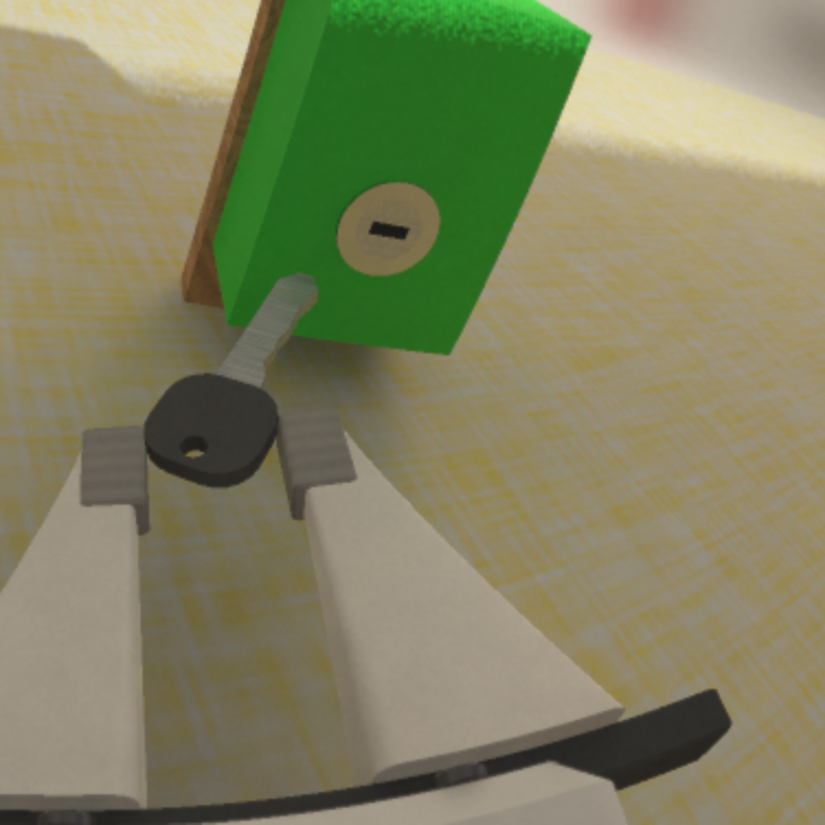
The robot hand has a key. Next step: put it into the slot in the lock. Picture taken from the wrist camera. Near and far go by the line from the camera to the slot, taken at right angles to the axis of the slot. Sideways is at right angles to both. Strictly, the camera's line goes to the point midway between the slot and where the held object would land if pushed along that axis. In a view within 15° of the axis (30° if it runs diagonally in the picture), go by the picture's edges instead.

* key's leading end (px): [305, 279]
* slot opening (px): [389, 230]
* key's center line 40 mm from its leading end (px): [205, 437]
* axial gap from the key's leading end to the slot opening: 12.6 mm
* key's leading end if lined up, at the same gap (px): [408, 265]
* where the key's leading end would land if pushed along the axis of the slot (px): [292, 243]
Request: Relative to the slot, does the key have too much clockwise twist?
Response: No.
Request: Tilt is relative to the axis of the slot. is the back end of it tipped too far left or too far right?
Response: left
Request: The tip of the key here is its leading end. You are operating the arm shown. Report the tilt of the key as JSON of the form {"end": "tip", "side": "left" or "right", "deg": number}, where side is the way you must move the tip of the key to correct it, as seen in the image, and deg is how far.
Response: {"end": "tip", "side": "left", "deg": 30.9}
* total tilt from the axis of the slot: 32.1 degrees
